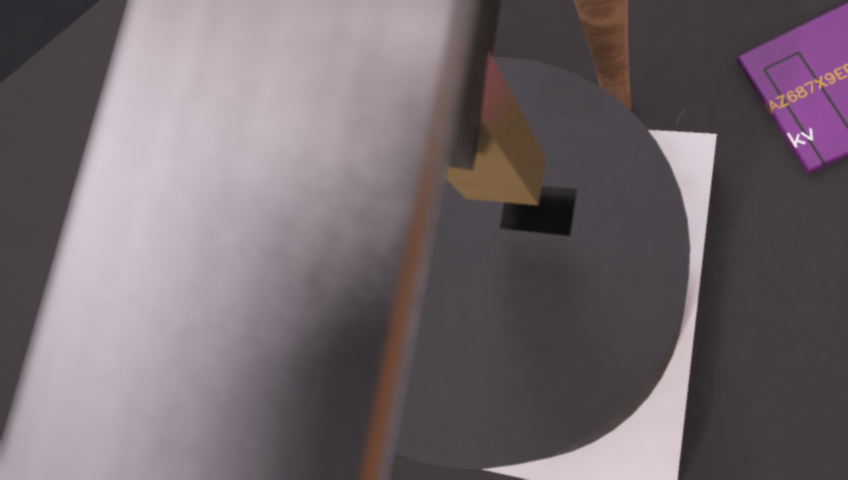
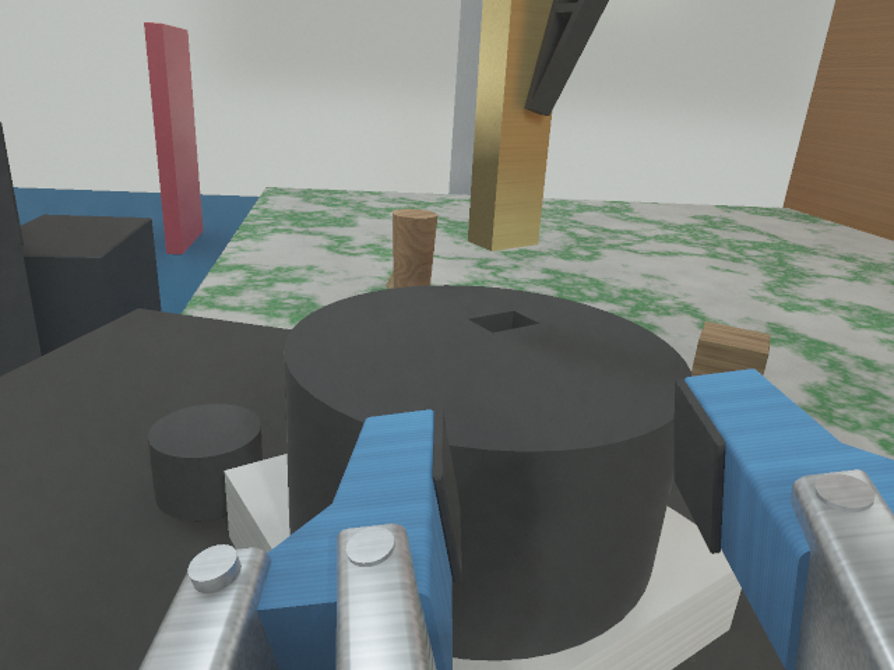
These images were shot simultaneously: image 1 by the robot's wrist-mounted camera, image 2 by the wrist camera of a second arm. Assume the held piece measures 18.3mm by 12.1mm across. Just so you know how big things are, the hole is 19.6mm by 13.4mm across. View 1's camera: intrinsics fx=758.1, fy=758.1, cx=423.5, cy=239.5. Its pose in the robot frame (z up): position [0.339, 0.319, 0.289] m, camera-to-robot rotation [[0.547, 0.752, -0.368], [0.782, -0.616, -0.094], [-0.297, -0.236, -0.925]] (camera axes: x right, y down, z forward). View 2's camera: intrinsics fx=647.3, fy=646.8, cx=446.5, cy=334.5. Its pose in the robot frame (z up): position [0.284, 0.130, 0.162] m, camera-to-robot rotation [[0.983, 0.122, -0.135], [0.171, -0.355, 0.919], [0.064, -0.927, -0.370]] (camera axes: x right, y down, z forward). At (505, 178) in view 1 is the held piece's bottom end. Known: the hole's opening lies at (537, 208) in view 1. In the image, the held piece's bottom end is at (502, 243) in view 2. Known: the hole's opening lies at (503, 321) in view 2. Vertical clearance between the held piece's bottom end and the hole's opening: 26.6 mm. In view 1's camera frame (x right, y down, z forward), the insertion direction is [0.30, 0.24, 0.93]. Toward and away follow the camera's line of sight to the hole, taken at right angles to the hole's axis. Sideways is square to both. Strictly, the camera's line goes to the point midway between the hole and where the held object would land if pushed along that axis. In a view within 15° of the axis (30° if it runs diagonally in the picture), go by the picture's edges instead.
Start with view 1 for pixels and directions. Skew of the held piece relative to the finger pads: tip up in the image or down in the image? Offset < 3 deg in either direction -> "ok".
ok
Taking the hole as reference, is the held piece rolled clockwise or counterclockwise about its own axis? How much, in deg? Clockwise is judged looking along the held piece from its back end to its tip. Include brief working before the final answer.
Across its tip, its midline runs from (469, 175) to (542, 181)
Matched to the hole, that would run from (469, 175) to (542, 181)
So it's rolled about 0°
Final answer: 0 deg
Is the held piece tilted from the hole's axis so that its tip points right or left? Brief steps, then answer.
Tip at (505, 178)
20 mm back along its center line: (484, 150)
If it were straight, that would be at (487, 149)
The difference has a component of 2.4 px left
At about 4.59 px/mm, that's 2.4 / 4.59 = 0.5 mm
Its back end leans asin(0.5 / 20) = 1° that way, so its tip points right
Final answer: right
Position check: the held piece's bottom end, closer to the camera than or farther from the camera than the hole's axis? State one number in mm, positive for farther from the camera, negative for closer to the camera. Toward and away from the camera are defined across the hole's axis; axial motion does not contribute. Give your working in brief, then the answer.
View 1: tip at (505, 178), hole at (537, 208)
View 2: tip at (502, 243), hole at (503, 321)
Let g be the gap along the axis, d the offset away from view 1's camera, and s the offset to the right in view 1
s ≈ -3.1 mm
In view 1 it looks 10.5 mm out along the axis: 0.32 g + 0.95 d + 0.02 s = 10.5
In view 2 it looks 24.1 mm out along the axis: 0.94 g + 0.06 d + 0.34 s = 24.1
Solving: g = 26.6 mm, d = 2.2 mm
Final answer: 2.2
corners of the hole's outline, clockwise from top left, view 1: (507, 182), (577, 188), (570, 236), (499, 228)
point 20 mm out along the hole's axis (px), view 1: (525, 187)
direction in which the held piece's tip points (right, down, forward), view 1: [0.32, 0.23, 0.92]
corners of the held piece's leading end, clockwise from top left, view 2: (467, 241), (513, 235), (538, 244), (491, 251)
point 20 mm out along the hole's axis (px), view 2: (509, 262)
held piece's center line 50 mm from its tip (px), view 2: (517, 68)
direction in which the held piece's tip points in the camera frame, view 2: [-0.05, 0.92, 0.39]
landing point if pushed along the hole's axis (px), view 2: (495, 323)
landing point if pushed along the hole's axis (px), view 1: (524, 208)
